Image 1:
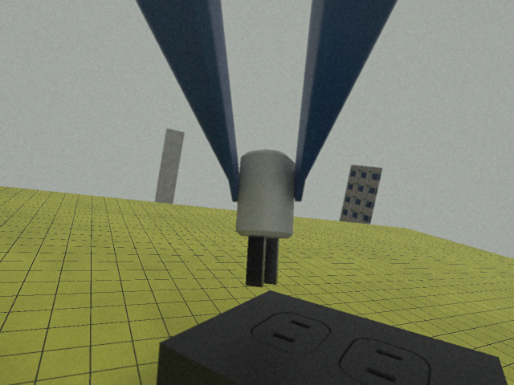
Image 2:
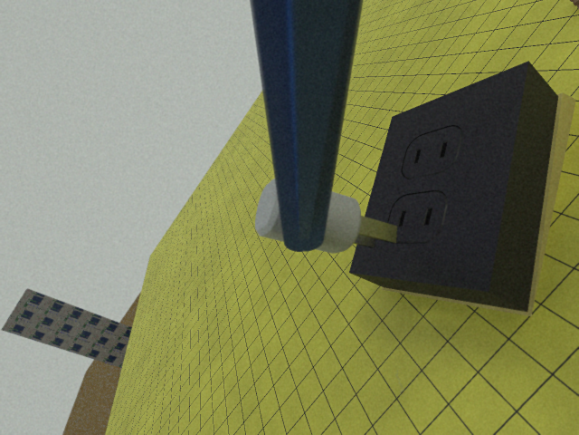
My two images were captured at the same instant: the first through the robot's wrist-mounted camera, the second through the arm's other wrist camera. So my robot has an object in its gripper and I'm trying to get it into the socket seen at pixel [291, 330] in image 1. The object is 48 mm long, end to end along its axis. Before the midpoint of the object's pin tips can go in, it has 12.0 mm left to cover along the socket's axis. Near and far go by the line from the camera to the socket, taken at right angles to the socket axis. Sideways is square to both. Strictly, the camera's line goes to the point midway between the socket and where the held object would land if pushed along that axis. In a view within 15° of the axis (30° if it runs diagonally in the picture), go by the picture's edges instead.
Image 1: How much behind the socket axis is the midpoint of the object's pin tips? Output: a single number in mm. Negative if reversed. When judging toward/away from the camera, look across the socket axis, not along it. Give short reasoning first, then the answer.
Image 1: leading end at (262, 285), socket at (291, 330)
Image 2: leading end at (384, 237), socket at (414, 217)
Let g be the gap along the axis, d the offset away from image 1's camera, and s the offset to the right in image 1
s ≈ -11.7 mm
In image 1 it looks 13.4 mm out along the axis: 0.91 g + 0.42 d + 0.02 s = 13.4
In image 2 it looks 12.1 mm across the axis (down is positive): 0.81 d - 0.58 s = 12.1
Solving: g = 12.0 mm, d = 6.6 mm
So: 6.6

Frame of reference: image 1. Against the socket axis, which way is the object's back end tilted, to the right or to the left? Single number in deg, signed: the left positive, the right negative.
3

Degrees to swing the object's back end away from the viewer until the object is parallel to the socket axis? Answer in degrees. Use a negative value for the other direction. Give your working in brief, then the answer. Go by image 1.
If it were straight, the object would be seen about 72° from end-on
It's seen about 84° from end-on
Its back end leans 84 - 72 = 12° away from the viewer, so its leading end points toward the viewer
So: -12

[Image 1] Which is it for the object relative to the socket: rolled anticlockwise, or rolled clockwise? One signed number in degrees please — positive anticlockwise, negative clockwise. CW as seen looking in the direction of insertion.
6

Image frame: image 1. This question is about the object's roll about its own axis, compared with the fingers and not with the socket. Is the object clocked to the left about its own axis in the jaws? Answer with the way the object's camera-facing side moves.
Yes
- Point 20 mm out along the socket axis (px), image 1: (296, 271)
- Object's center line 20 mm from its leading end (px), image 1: (264, 229)
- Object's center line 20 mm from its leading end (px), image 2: (339, 225)
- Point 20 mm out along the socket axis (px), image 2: (379, 196)
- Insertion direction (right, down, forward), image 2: [0.81, 0.38, 0.45]
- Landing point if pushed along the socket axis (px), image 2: (405, 248)
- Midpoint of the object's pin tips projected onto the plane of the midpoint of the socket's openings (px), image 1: (259, 318)
